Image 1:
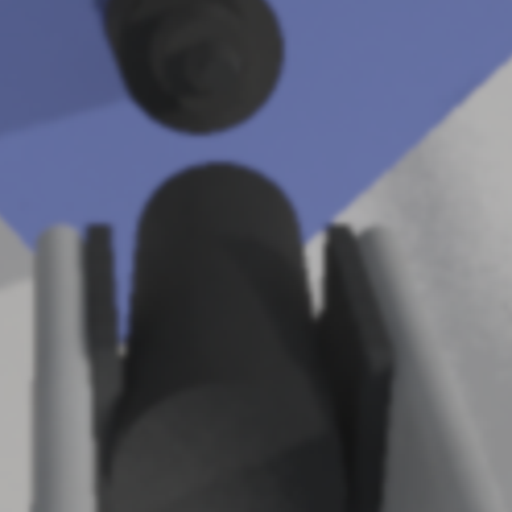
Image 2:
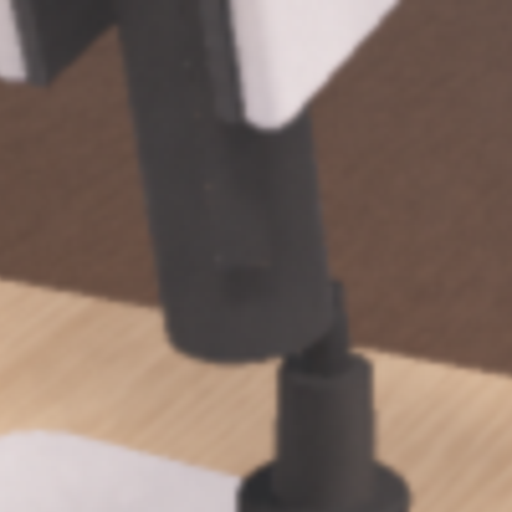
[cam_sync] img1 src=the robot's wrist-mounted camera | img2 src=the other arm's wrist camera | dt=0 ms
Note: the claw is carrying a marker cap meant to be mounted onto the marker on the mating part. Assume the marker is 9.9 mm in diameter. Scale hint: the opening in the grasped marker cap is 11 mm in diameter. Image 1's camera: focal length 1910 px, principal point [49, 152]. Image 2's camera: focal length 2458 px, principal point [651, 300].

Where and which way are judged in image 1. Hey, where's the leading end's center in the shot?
[218, 240]

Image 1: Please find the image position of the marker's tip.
[220, 75]

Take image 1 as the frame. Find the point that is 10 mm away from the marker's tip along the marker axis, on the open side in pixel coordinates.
[231, 89]

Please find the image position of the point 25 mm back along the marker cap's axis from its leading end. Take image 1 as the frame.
[222, 344]

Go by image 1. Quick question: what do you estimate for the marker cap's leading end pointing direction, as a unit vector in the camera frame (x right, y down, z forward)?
[0.07, -0.27, 0.96]

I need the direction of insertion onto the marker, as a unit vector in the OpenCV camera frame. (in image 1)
[0.00, -0.15, 0.99]

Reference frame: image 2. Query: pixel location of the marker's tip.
[327, 283]

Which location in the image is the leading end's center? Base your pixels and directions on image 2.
[250, 326]

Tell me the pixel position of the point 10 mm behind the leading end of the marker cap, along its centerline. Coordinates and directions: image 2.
[236, 222]

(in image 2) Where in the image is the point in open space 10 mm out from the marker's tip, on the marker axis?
[329, 181]

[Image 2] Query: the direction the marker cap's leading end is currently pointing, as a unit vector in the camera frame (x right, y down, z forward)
[0.05, 0.88, 0.46]

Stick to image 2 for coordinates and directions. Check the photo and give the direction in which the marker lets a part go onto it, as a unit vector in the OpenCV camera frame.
[-0.06, 0.92, 0.38]

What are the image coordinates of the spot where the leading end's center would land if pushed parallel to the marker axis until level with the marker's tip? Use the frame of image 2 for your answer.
[250, 338]

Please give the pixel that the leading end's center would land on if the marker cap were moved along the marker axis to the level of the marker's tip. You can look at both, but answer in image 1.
[217, 237]

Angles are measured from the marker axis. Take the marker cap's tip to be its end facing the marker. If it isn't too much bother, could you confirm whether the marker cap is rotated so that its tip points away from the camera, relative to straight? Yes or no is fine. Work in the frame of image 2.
Yes

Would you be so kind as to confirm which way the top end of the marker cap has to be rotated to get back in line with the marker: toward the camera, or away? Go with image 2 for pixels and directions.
Away

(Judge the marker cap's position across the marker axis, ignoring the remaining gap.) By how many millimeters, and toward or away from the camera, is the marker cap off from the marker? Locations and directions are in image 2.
12.6 mm toward the camera.

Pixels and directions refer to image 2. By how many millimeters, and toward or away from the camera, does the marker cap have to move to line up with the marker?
12.6 mm away from the camera.

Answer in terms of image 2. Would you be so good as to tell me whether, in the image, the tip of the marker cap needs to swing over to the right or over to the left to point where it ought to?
It needs to swing 7° over to the left.
